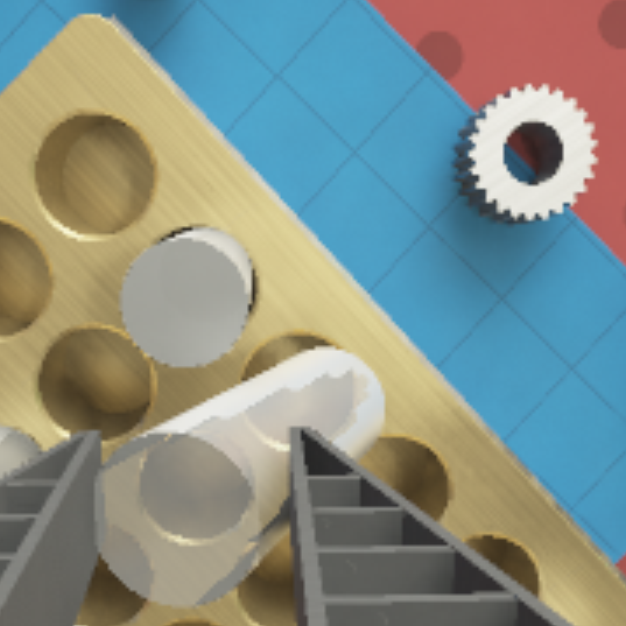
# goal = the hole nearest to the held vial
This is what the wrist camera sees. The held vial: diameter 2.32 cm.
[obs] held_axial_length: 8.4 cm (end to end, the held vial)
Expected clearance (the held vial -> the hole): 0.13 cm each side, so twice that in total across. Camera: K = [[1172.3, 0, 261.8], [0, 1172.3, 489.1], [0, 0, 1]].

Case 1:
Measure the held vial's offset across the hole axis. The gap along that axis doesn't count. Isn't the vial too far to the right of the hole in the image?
Yes
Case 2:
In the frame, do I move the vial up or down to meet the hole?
down
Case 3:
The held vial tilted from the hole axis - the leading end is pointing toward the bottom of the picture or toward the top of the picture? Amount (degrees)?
1 degree up
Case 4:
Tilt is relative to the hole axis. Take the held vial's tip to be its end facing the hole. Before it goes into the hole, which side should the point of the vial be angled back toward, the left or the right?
It should be angled back toward the left.
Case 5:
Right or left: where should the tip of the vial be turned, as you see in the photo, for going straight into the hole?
left
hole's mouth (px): (298, 391)
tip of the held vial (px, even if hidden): (327, 406)
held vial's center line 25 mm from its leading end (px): (294, 431)
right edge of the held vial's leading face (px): (380, 409)
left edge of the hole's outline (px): (240, 391)
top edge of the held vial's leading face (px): (328, 353)
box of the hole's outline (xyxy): [241, 334, 355, 447]
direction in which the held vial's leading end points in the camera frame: [0.29, -0.24, 0.93]
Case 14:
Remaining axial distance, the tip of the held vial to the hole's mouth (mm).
Unclear when looking along the axis: about 27 to 55 mm. A look from the side would help.
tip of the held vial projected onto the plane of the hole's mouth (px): (318, 380)
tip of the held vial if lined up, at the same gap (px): (303, 419)
